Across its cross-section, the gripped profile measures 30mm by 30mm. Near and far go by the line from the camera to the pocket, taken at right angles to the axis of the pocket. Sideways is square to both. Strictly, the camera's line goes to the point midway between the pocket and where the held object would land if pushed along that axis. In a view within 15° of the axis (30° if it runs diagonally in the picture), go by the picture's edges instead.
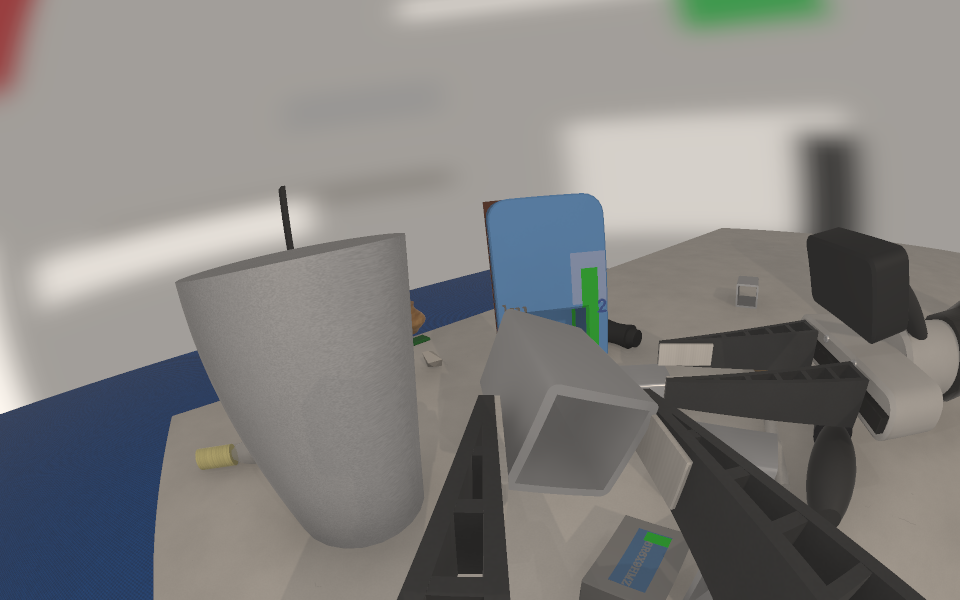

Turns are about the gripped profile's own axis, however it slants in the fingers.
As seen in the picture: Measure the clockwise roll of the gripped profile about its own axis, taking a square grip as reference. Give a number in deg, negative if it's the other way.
18

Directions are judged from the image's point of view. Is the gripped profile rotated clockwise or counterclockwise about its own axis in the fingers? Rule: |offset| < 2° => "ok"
clockwise

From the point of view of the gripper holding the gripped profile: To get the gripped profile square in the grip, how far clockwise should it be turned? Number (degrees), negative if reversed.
-18
